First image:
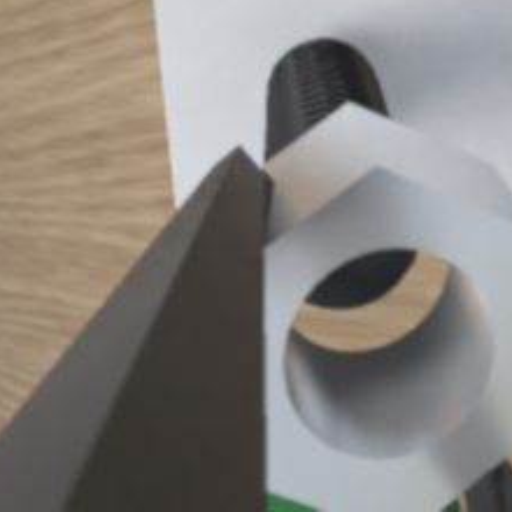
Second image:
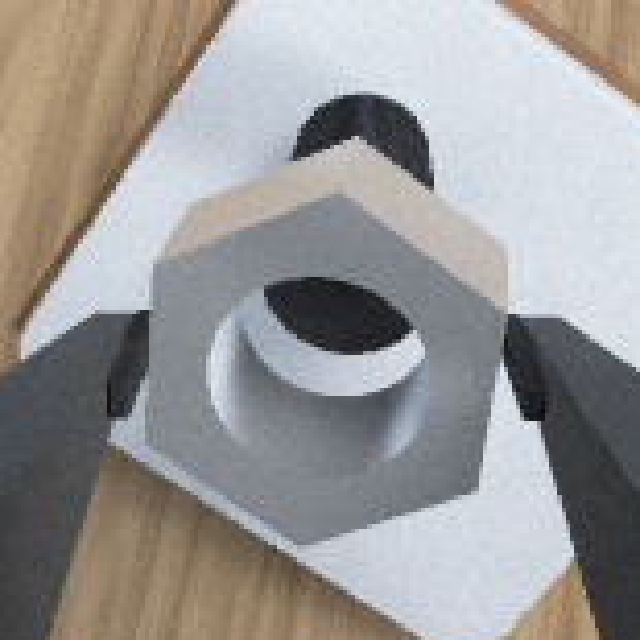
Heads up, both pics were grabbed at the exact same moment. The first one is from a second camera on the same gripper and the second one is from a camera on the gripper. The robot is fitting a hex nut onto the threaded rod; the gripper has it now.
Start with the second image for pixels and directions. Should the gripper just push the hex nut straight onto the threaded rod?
Not yet. Swing the hex nut's back end 3° right and 4° closer to the camera, pivoting on its leading end. Shift the hex nut 1.0 mm right and 1.8 mm closer to the camera. Then push it straight on.
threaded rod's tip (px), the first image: [341, 234]
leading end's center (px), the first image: [360, 261]
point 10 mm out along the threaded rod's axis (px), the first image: [346, 271]
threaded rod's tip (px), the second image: [350, 274]
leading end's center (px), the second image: [338, 307]
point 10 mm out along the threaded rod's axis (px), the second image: [347, 300]
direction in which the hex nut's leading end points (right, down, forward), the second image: [0.11, -0.41, 0.90]
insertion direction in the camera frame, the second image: [0.05, -0.36, 0.93]
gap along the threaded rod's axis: 8.0 mm
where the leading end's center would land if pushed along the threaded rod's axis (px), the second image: [340, 286]
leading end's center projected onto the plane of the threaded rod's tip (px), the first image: [355, 233]
